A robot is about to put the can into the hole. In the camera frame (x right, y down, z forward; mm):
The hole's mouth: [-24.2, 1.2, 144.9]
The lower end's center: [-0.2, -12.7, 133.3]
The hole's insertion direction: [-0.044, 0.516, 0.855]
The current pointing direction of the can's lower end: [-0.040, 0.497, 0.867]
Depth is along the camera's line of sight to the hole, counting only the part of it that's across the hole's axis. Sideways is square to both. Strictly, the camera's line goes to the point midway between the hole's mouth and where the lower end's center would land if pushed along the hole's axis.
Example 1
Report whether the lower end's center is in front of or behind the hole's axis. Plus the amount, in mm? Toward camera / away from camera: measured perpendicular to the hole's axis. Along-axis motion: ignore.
Behind, 3.8 mm
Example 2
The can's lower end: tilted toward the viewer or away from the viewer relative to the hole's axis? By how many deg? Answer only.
Away, 1.2°
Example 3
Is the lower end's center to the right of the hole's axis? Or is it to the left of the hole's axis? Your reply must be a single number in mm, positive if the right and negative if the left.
+23.7
